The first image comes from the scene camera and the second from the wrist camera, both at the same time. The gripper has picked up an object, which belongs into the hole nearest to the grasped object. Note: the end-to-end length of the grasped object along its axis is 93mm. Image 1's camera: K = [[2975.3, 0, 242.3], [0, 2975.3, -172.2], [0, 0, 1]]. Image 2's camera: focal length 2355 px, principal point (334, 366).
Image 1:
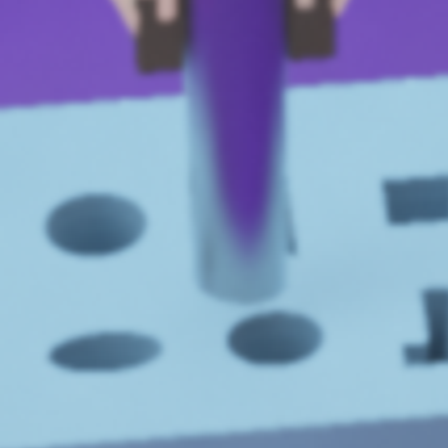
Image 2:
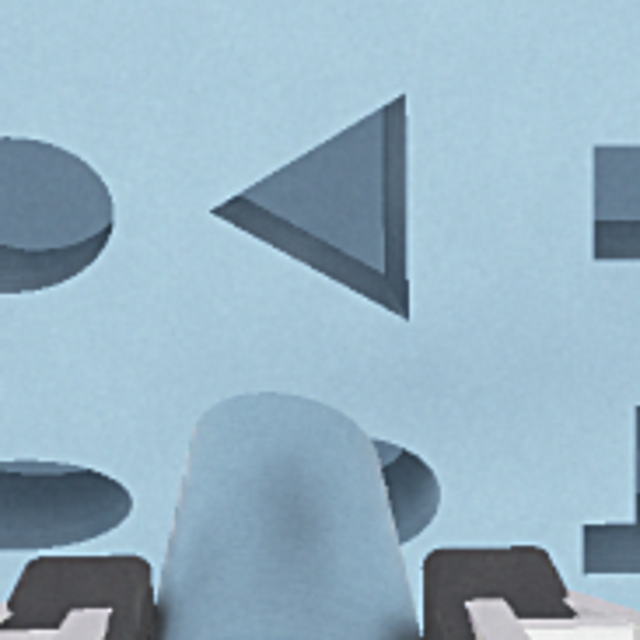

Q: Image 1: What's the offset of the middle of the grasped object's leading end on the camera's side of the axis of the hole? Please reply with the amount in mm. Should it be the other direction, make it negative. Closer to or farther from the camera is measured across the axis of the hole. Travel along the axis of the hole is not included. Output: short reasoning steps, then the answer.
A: Image 1: tip at (240, 279), hole at (275, 338)
Image 2: tip at (285, 453), hole at (345, 497)
Let g be the gap along the axis, d the offset away from image 1's camera, and s the offset to the right in image 1
s ≈ -6.9 mm
In image 1 it looks 10.7 mm out along the axis: 0.52 g + 0.85 d + 0.01 s = 10.7
In image 2 it looks -5.2 mm out along the axis: 0.23 g - 0.92 d + 0.32 s = -5.2
Solving: g = 10.9 mm, d = 6.0 mm
Answer: -6.0

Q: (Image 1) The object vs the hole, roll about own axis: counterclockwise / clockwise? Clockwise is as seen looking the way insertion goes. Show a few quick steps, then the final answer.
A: Across its tip, its midline runs from (193, 274) to (286, 284)
Matched to the hole, that would run from (193, 283) to (286, 275)
So it's rolled about 13° clockwise
Answer: clockwise

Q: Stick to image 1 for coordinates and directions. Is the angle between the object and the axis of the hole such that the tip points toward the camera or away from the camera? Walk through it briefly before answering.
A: If it were straight, the object would be seen about 32° from end-on
It's seen about 34° from end-on
Its back end leans 34 - 32 = 2° away from the camera, so its tip points toward the camera
Answer: toward

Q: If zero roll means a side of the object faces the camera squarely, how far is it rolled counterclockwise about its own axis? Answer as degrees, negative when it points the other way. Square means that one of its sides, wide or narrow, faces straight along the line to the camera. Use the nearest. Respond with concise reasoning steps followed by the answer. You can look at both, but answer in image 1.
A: Across its tip, its midline runs from (193, 274) to (286, 284)
Square to the camera, that would run from (193, 280) to (287, 278)
So it's rolled about 9° clockwise
Answer: -9

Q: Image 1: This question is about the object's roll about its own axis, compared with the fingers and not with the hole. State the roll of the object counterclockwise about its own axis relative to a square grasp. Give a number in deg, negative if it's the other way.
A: -13
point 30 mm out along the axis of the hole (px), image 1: (278, 251)
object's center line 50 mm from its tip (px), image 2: (287, 572)
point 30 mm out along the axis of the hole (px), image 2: (363, 575)
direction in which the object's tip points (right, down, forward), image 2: [-0.02, -0.14, 0.99]
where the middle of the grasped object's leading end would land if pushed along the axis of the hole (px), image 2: (282, 431)
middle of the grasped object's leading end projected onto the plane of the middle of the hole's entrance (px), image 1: (239, 310)
